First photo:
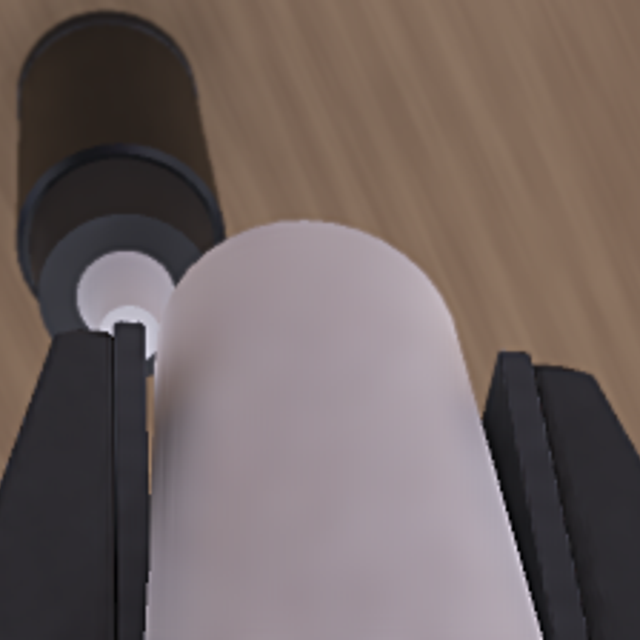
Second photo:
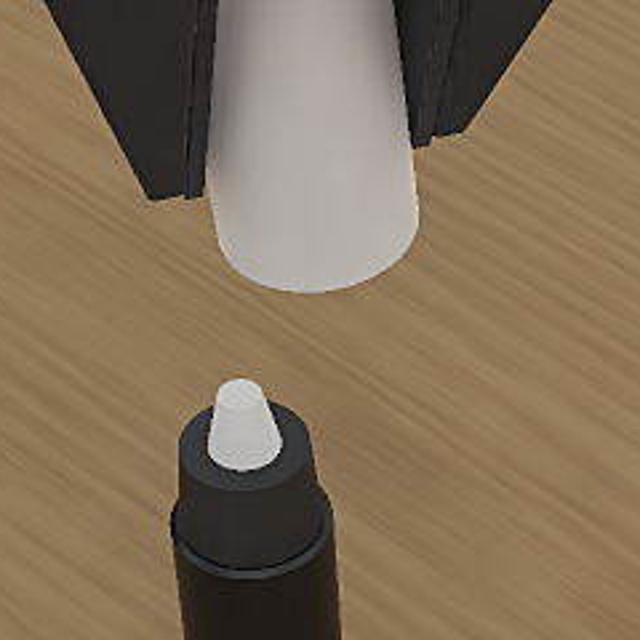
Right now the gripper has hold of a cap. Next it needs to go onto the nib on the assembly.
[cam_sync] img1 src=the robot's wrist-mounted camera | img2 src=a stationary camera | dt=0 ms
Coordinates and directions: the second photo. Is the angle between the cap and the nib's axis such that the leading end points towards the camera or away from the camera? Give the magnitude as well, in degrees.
0 degrees
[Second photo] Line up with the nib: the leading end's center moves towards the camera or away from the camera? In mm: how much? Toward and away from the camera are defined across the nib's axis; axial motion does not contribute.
Towards, 7.8 mm
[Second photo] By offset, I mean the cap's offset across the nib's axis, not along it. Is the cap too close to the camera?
No.
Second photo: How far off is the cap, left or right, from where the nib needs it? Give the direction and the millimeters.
9.1 mm right
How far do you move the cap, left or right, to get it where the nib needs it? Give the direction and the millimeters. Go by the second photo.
9.1 mm left
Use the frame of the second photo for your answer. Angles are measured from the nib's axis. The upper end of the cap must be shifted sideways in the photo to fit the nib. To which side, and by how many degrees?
Right, 4°
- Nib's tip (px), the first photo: (129, 334)
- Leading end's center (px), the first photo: (306, 361)
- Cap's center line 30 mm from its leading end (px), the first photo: (333, 593)
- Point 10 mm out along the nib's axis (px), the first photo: (135, 394)
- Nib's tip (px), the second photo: (239, 394)
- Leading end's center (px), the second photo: (318, 225)
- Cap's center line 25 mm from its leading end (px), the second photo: (286, 17)
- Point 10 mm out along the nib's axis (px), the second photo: (232, 319)
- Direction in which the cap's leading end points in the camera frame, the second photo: [0.06, 0.62, 0.78]
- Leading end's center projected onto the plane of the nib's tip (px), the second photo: (325, 335)
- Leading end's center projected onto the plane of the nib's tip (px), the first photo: (282, 276)
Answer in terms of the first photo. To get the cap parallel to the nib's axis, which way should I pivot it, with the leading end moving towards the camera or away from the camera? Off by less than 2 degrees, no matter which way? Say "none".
none
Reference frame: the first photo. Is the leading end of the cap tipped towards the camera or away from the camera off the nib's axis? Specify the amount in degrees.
Away, 1 degree
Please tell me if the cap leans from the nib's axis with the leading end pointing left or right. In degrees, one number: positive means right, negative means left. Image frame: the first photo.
4
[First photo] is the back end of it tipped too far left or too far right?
left
